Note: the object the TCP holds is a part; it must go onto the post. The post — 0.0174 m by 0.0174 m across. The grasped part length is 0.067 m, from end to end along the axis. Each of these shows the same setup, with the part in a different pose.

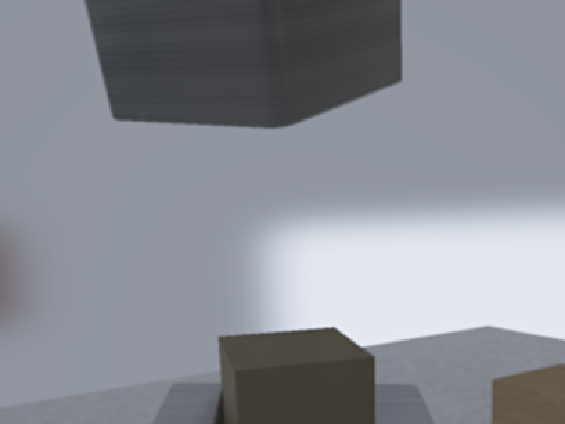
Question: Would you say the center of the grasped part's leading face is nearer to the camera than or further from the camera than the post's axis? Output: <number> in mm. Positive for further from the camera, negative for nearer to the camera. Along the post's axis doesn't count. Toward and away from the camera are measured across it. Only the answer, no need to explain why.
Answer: -1.9

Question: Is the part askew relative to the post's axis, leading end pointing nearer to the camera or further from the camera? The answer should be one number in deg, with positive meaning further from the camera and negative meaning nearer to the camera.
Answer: 16

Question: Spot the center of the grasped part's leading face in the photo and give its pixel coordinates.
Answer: (260, 100)

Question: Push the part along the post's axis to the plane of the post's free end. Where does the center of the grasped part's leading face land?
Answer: (271, 350)

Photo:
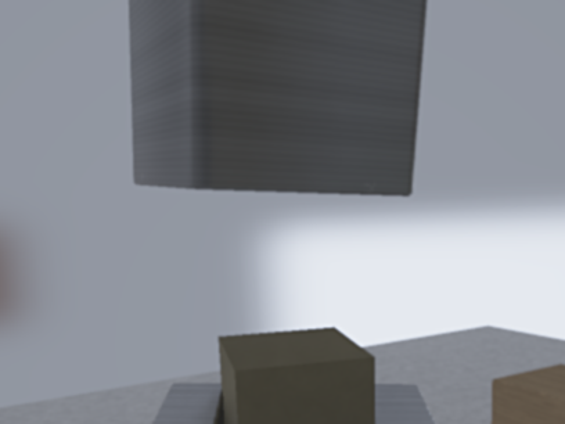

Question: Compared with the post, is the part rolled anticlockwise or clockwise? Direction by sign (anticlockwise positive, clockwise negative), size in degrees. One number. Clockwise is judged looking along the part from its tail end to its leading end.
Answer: 14

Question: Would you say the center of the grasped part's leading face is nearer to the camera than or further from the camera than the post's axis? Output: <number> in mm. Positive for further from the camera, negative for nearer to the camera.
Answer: -4.9

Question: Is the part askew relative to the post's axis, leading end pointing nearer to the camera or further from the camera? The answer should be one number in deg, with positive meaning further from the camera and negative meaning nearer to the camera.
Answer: 0

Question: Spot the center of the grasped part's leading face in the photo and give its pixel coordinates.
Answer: (264, 190)

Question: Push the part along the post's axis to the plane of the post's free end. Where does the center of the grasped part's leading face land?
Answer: (272, 356)

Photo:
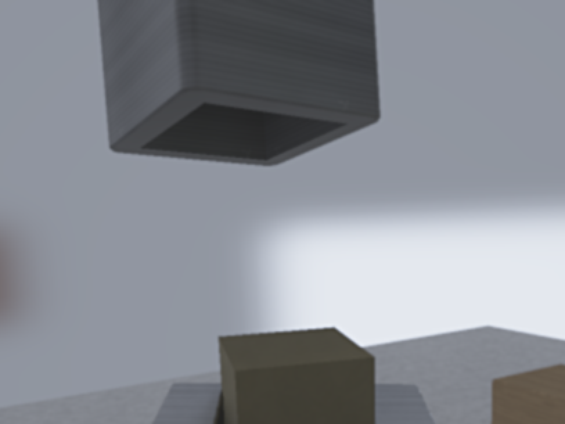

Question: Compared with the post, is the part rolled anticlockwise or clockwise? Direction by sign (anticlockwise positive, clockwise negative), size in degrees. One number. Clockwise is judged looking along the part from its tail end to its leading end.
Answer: 21

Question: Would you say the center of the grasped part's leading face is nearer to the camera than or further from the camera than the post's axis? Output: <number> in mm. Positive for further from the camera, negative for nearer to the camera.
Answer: 0.7

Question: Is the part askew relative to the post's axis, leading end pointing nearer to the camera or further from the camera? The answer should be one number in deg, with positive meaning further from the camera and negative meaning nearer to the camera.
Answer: -12

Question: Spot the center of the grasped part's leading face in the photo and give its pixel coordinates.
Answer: (240, 136)

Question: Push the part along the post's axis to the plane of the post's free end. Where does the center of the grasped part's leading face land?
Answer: (251, 346)

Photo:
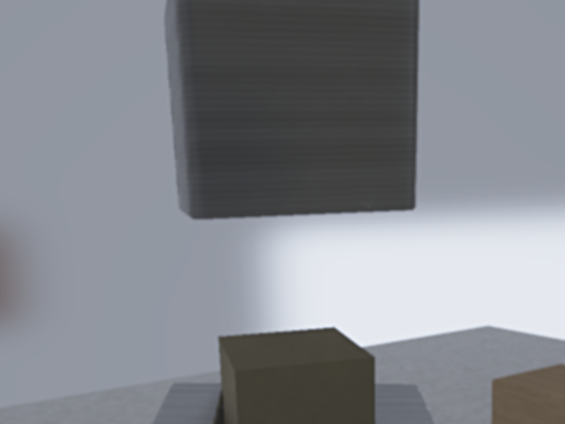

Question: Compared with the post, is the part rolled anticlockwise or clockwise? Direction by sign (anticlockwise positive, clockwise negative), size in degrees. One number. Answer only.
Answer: 0

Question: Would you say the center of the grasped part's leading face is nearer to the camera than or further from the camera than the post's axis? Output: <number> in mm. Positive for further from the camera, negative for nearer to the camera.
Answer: 0.0

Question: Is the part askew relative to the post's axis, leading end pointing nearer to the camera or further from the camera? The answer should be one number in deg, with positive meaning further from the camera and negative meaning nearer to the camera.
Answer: 0

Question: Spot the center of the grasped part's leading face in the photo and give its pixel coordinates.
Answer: (285, 210)

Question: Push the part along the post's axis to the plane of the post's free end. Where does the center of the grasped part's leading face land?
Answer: (290, 345)

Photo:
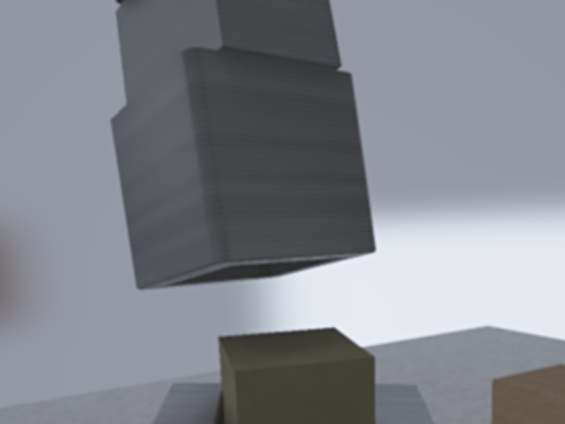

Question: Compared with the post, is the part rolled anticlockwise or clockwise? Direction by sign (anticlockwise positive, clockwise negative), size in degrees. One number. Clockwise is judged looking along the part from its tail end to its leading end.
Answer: 25

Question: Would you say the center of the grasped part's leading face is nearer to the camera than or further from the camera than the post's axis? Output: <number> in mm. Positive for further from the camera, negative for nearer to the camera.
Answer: 6.6

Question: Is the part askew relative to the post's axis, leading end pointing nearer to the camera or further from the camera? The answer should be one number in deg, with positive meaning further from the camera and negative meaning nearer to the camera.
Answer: -13

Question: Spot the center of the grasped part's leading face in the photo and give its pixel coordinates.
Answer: (254, 271)

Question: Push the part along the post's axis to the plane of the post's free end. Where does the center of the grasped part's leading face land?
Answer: (257, 335)
